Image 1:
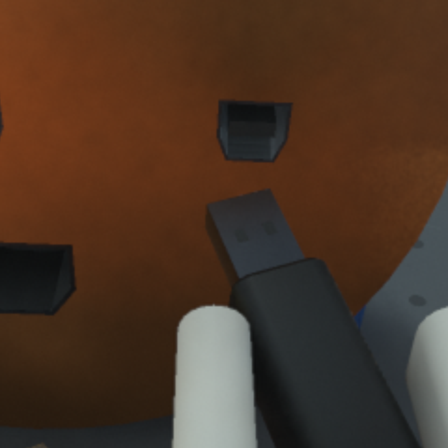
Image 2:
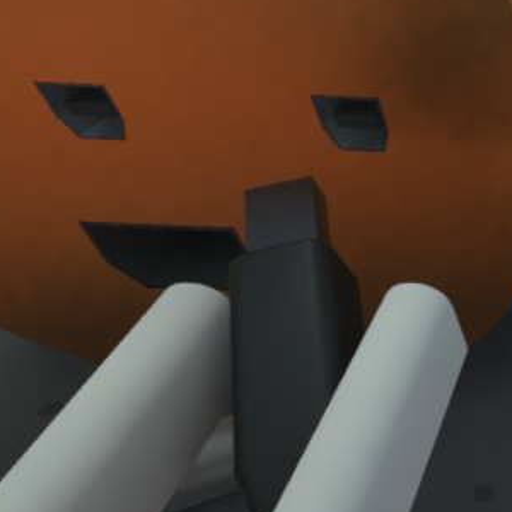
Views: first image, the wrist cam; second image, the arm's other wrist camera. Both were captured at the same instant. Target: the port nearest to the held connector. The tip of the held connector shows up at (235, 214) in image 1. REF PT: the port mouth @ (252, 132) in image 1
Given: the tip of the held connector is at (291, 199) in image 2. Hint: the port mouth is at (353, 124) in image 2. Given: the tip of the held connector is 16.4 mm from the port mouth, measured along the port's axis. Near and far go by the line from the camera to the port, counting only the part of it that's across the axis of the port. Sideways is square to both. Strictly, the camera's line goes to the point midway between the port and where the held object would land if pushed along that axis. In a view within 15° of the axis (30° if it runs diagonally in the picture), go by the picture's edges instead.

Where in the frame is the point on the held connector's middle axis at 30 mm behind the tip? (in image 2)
(307, 399)

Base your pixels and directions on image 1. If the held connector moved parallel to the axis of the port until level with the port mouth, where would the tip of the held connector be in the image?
(232, 145)

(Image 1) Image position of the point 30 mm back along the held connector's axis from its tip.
(337, 433)

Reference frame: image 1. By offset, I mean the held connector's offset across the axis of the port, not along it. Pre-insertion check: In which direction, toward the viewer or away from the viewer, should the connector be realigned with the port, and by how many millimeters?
Toward the viewer, 2 mm

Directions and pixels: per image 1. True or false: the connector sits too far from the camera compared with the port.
True

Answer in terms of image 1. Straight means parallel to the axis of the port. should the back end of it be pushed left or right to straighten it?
left

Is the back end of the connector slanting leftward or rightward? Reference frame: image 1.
It slants rightward.

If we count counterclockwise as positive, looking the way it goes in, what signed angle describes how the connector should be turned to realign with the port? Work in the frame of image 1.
-3°

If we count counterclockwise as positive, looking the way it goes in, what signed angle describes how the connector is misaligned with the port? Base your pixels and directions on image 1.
3°

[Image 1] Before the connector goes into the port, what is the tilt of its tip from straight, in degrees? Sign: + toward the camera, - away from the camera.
+20°

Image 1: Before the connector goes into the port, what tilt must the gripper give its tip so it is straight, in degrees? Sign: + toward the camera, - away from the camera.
-20°

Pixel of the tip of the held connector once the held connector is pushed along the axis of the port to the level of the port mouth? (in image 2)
(340, 136)

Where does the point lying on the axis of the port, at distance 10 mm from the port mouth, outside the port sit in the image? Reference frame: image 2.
(326, 160)

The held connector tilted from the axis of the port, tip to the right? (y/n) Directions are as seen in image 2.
No
